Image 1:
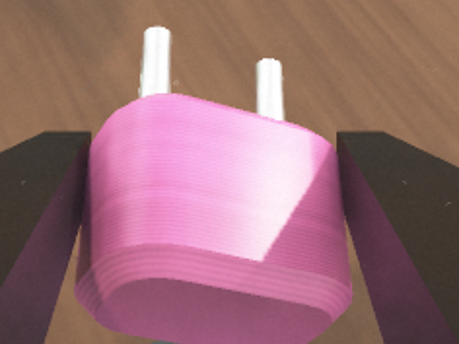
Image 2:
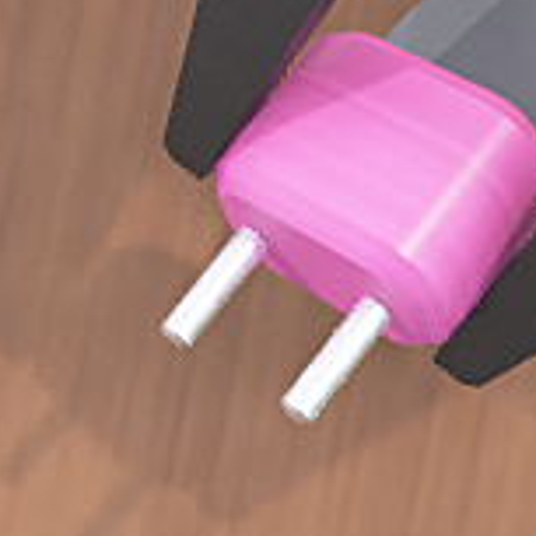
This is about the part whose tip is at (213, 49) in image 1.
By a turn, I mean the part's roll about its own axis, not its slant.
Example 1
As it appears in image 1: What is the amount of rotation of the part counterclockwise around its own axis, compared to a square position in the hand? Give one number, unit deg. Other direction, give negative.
-25
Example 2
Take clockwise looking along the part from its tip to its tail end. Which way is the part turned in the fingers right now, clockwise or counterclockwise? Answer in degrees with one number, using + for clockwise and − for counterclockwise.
-25
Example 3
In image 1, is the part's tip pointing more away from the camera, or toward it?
Away
